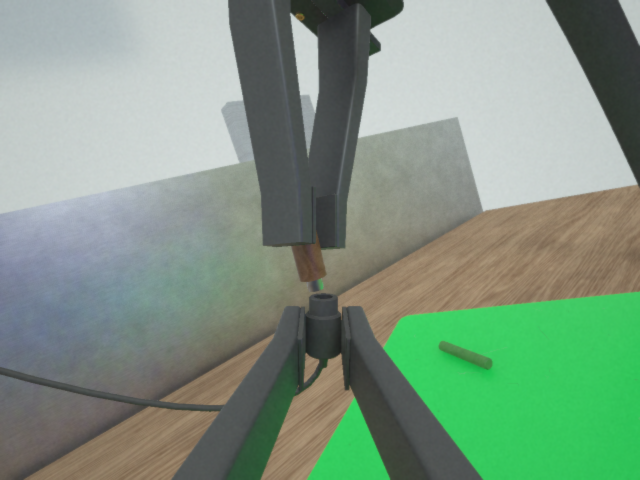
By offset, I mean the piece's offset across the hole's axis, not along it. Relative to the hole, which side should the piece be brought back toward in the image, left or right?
Right

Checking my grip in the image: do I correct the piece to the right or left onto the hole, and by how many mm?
Right, 3.1 mm

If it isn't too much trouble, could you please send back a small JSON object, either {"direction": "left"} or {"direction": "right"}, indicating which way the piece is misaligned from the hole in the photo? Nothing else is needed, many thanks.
{"direction": "left"}

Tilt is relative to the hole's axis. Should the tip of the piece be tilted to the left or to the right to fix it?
The tip should be tilted to the left.

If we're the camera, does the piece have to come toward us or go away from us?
toward us

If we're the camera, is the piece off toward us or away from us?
away from us

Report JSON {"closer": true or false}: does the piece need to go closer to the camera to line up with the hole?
{"closer": true}
